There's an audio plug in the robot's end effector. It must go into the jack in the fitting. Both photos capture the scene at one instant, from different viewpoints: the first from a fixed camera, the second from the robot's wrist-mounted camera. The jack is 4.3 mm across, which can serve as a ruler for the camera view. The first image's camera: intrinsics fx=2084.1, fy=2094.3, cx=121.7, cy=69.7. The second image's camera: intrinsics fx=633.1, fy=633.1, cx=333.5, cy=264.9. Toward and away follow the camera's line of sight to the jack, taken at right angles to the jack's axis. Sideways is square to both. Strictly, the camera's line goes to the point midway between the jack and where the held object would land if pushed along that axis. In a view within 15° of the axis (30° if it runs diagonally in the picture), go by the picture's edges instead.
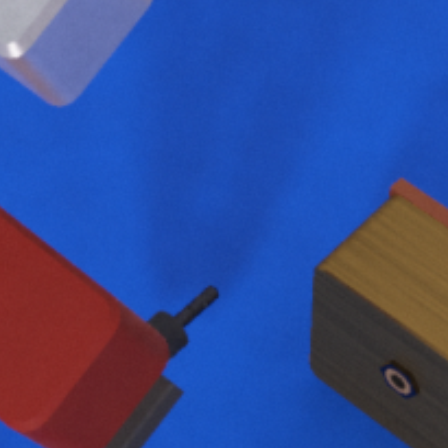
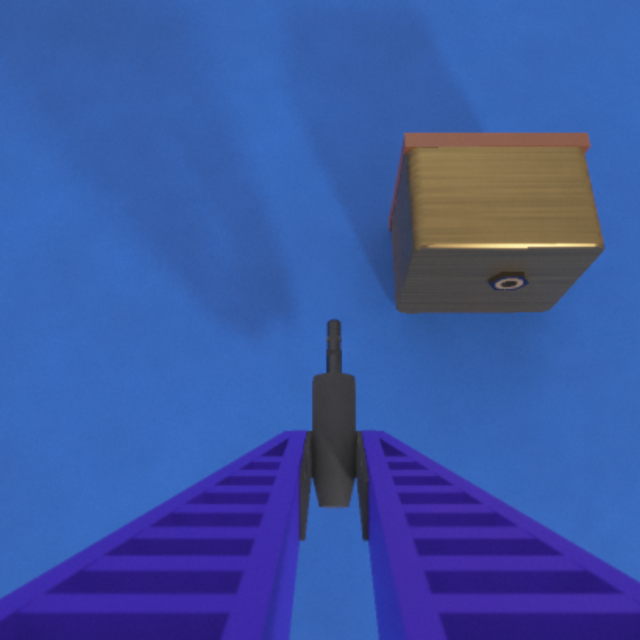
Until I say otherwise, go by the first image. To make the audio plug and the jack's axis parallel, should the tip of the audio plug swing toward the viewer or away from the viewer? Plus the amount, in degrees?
0°

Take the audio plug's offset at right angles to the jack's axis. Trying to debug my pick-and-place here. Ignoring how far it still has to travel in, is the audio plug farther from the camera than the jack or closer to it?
Farther

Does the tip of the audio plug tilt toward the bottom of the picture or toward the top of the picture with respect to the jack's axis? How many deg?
down, 1°
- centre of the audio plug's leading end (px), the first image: [215, 290]
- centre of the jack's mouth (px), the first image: [397, 381]
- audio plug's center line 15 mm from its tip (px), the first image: [169, 330]
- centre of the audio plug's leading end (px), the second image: [334, 321]
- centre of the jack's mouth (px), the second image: [509, 283]
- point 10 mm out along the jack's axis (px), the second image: [514, 321]
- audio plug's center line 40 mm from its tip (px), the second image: [334, 497]
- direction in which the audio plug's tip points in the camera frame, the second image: [0.00, -0.91, 0.42]
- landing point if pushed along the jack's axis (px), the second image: [333, 279]
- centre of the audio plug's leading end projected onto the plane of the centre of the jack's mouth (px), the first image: [246, 261]
